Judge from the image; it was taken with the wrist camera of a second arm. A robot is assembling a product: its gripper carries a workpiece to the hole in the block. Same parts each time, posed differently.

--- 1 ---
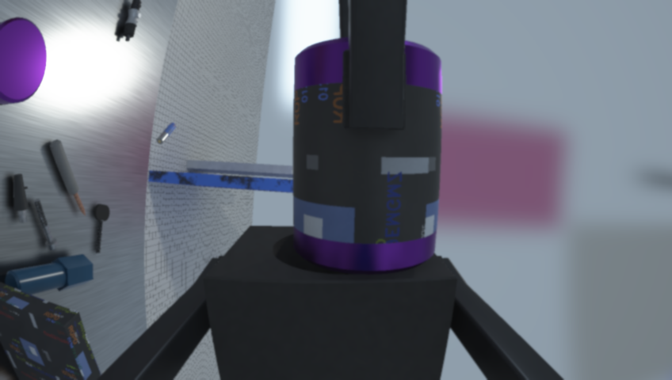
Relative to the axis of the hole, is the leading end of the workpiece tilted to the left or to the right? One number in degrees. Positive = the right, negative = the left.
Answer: -1
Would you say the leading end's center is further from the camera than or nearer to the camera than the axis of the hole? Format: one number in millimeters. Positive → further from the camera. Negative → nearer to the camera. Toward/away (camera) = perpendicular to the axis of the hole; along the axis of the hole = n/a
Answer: -10.6
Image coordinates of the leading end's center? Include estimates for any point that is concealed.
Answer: (364, 249)
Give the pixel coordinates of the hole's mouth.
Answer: (343, 246)
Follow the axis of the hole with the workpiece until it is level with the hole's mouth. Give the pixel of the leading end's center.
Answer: (364, 256)

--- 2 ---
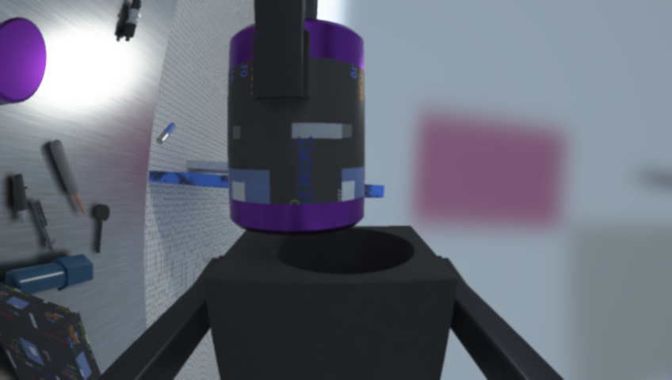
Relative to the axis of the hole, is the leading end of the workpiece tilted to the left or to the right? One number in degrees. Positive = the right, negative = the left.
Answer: 0
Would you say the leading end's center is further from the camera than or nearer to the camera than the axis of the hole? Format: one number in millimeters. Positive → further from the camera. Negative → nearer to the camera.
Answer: -2.4
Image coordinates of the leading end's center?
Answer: (297, 219)
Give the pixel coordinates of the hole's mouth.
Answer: (343, 246)
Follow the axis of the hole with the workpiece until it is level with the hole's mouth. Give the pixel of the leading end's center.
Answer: (297, 248)

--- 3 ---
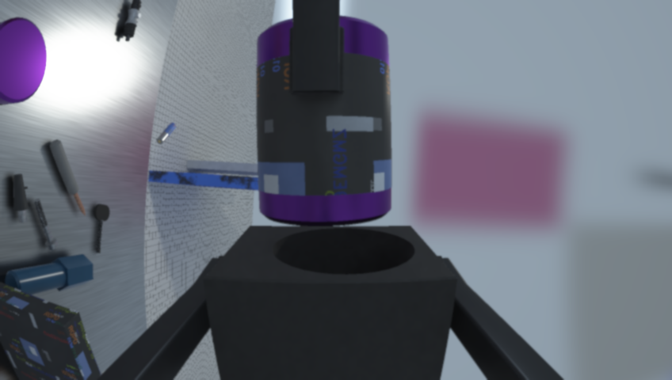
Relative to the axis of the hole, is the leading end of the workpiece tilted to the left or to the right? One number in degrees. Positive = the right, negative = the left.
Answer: 1
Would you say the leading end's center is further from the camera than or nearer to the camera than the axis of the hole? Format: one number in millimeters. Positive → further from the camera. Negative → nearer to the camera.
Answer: 0.1
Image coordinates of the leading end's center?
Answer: (325, 212)
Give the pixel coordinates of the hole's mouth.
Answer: (343, 246)
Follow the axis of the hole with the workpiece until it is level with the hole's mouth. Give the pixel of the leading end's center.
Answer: (325, 246)

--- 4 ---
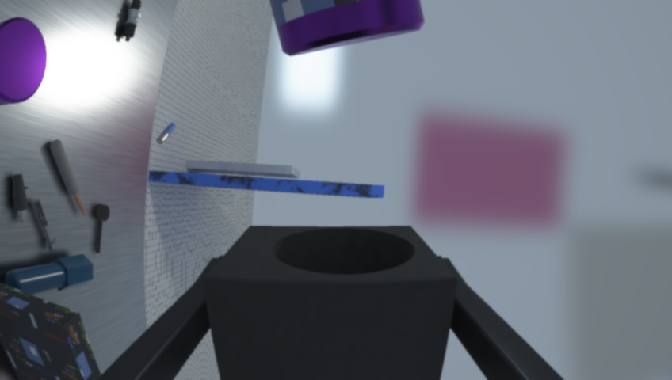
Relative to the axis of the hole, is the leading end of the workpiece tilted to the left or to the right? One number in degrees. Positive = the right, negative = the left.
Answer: 12
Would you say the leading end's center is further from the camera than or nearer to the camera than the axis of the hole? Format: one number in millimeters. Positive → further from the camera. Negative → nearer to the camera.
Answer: -10.1
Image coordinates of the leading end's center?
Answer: (354, 41)
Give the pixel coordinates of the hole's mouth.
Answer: (343, 246)
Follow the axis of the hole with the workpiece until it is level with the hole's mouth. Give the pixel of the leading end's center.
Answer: (353, 255)

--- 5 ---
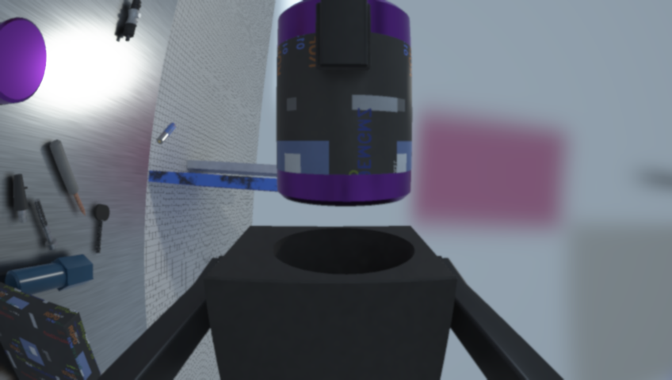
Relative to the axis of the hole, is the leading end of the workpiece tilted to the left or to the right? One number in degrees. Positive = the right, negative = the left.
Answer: 0
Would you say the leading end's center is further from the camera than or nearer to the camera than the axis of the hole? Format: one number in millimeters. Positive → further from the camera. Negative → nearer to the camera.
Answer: 0.0
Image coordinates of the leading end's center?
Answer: (344, 194)
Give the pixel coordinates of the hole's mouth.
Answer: (343, 246)
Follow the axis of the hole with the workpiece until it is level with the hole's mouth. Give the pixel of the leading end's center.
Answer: (343, 246)

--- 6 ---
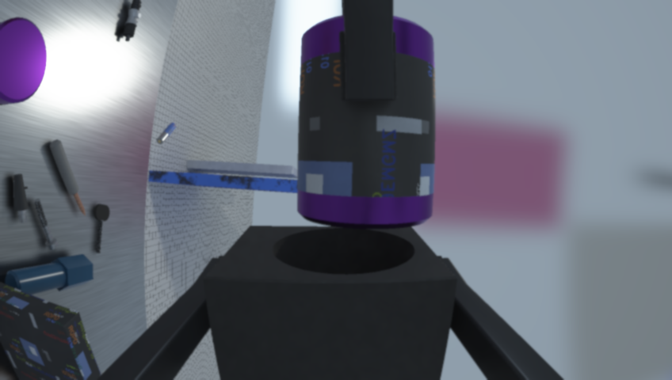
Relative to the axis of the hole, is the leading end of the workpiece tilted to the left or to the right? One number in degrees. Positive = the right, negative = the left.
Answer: -1
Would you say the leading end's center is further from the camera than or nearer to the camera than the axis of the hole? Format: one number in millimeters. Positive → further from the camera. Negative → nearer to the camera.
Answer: -3.1
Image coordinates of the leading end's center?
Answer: (364, 216)
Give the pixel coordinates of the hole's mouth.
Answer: (343, 246)
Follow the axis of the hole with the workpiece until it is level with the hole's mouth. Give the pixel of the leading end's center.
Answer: (363, 249)

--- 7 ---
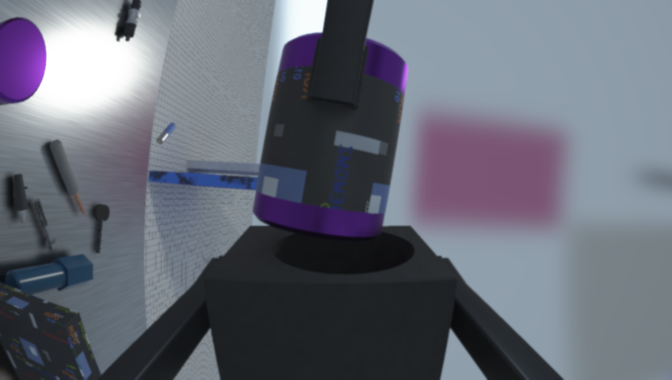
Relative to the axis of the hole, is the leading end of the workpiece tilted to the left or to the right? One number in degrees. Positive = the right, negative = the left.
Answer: -10
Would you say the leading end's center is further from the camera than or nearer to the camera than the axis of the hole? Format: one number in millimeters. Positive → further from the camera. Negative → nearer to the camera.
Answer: 0.3
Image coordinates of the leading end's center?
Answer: (316, 226)
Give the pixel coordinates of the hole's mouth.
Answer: (343, 246)
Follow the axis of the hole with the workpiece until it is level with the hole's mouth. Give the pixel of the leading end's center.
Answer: (316, 246)

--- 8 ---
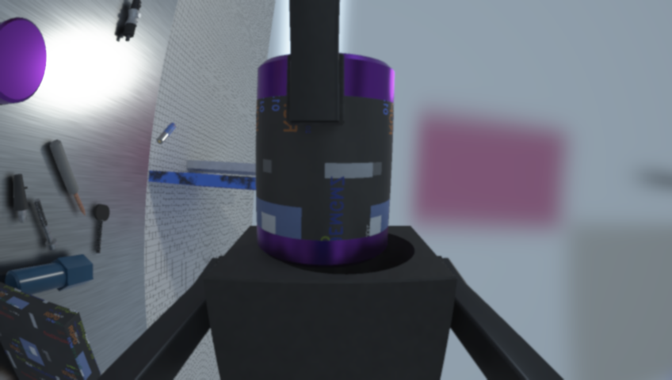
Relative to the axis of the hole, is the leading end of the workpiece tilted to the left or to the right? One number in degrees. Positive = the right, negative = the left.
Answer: -1
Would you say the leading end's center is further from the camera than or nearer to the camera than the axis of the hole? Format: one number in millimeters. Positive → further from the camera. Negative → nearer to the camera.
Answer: -0.5
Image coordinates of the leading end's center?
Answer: (321, 244)
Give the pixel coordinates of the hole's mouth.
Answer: (343, 246)
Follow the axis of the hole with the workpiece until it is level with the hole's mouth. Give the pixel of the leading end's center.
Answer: (321, 247)
